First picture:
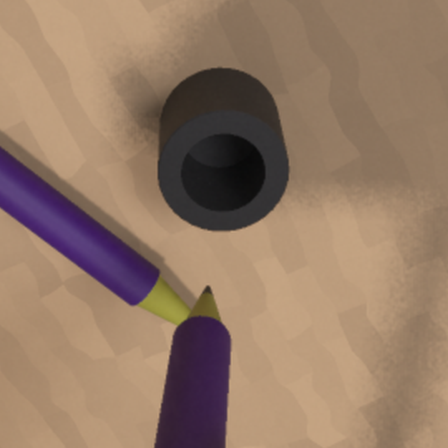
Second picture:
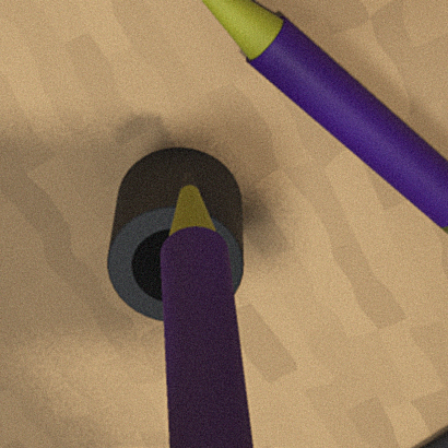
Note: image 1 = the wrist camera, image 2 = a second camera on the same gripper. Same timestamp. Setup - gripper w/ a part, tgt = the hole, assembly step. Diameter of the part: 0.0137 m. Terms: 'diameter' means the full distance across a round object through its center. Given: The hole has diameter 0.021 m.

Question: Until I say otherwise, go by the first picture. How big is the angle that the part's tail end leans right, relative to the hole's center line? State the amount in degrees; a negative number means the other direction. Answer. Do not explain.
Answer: -4
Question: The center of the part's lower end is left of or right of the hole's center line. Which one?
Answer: Left
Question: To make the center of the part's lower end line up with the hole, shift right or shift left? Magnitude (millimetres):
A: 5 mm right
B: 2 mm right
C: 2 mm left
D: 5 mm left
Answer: A
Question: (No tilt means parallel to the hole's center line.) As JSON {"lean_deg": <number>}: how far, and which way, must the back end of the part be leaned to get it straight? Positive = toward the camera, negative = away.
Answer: {"lean_deg": -6}
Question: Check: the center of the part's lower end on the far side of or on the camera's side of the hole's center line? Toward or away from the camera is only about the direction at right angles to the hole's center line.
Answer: Far side
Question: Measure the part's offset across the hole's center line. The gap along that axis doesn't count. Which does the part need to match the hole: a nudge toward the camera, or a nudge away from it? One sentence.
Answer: It needs a nudge toward the camera.
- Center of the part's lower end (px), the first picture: (208, 287)
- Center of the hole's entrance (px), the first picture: (223, 173)
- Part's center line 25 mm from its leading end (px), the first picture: (202, 332)
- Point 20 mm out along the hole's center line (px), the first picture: (226, 209)
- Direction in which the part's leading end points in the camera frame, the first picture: [0.10, -0.46, 0.89]
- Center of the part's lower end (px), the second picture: (187, 174)
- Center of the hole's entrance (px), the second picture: (175, 267)
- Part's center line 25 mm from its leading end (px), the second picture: (193, 240)
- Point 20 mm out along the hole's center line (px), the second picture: (172, 313)
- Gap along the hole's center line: 8 mm
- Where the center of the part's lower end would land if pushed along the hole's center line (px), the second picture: (188, 159)
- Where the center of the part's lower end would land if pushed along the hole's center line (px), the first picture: (207, 273)
